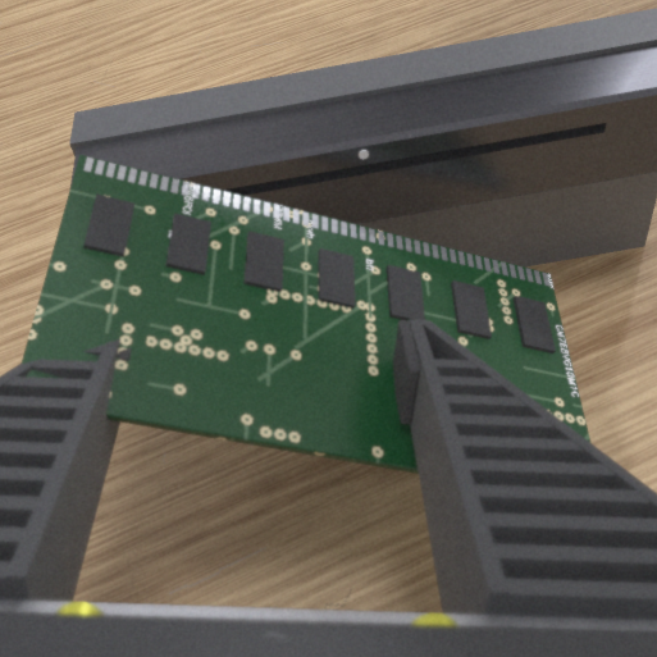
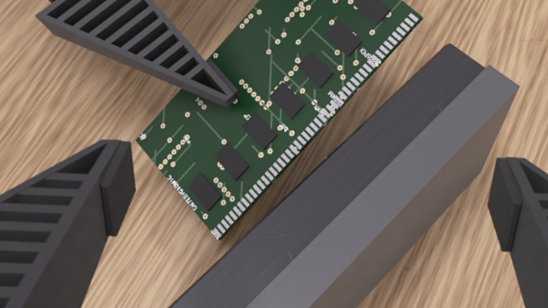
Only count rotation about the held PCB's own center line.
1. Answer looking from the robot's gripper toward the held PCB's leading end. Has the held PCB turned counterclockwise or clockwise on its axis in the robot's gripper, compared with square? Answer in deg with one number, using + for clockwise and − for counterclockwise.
16
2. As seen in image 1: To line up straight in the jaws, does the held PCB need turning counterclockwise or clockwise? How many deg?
16° counterclockwise
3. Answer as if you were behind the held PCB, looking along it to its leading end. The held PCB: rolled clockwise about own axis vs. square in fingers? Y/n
yes
